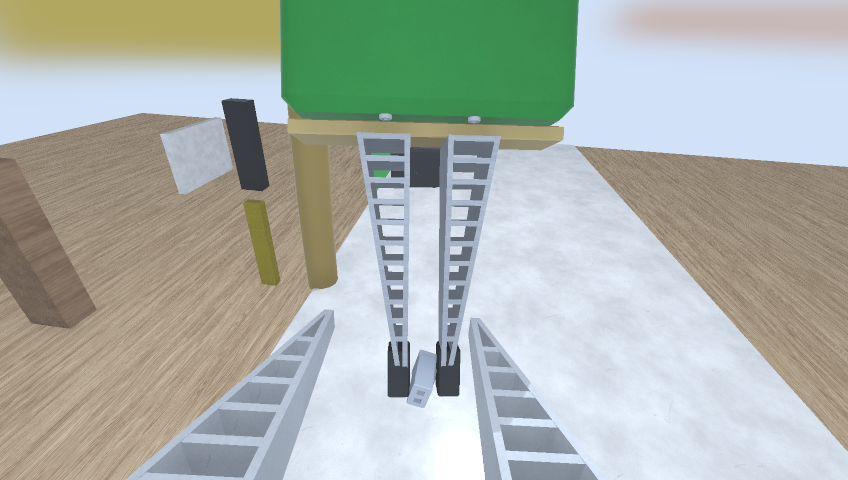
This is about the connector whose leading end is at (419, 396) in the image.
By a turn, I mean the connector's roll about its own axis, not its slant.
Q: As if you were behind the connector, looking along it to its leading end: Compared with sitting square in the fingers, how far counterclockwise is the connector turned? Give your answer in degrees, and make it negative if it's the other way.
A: 12
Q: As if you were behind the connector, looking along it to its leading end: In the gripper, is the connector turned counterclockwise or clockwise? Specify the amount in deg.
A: Counterclockwise, 12 degrees
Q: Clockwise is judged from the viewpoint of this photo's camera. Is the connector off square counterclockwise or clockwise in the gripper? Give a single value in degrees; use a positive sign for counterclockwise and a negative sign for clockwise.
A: -12
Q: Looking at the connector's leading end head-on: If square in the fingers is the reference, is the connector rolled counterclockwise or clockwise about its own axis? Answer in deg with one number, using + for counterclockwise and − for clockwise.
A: -12
